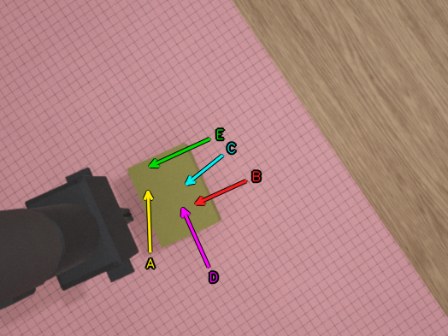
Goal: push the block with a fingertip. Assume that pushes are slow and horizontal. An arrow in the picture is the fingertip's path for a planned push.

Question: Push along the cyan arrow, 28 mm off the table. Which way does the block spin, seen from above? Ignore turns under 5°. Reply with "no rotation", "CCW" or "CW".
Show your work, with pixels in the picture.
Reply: The push goes from (222, 155) to (186, 183).
In the picture, it goes mostly left.
The center of mass is at (175, 194).
The push's line passes through the center of mass.
Pushing left, through the center of mass, slides it with almost no turn.
Answer: no rotation
